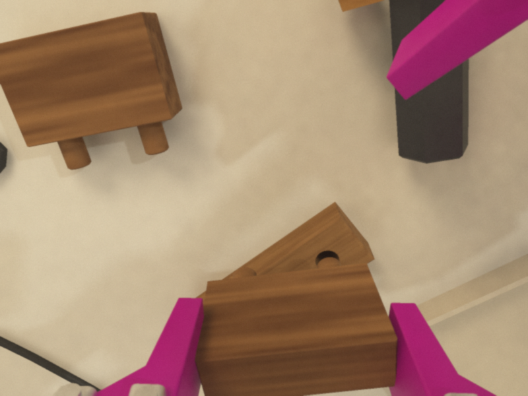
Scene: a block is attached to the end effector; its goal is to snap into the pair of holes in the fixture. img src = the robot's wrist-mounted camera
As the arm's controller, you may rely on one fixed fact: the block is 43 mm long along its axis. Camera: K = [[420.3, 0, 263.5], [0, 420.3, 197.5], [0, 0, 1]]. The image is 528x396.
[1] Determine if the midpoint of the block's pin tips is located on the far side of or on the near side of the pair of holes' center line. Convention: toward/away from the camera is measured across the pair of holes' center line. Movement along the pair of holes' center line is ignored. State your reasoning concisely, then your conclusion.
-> Leading end at (286, 271), pair of holes at (296, 281)
Gap along the axis ≈ 11.4 mm
Pushed straight in, it lands at (286, 254)
Its miss has a component of 27.4 px to the near side
Scale that way ≈ 2.29 px/mm
Offset = 27.4 / 2.29 = 12.0 mm
Answer: Near side
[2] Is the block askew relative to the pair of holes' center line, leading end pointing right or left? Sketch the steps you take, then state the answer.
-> Leading end at (286, 271)
30 mm back along its center line: (293, 335)
If it were straight, that would be at (288, 330)
The difference has a component of 4.9 px right
At about 3.6 px/mm, that's 4.9 / 3.6 = 1.4 mm
Its back end leans asin(1.4 / 30) = 3° that way, so its leading end points left
Answer: Left
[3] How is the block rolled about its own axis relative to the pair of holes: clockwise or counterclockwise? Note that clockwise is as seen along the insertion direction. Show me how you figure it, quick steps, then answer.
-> Across its leading end, its midline runs from (233, 277) to (340, 264)
Matched to the pair of holes, that would run from (245, 298) to (330, 242)
So it's rolled about 32° clockwise
Answer: Clockwise
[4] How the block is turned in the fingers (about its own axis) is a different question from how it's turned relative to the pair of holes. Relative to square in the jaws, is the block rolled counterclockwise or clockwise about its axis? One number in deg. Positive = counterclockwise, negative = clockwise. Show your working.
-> Across its leading end, its midline runs from (233, 277) to (340, 264)
Square in the fingers, that would run from (233, 271) to (340, 270)
So it's rolled about 7° counterclockwise
Answer: 7
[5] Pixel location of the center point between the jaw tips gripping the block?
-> (294, 332)
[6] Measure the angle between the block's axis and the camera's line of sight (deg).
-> 37
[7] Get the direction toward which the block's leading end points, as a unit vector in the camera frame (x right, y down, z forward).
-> [-0.02, -0.45, 0.89]
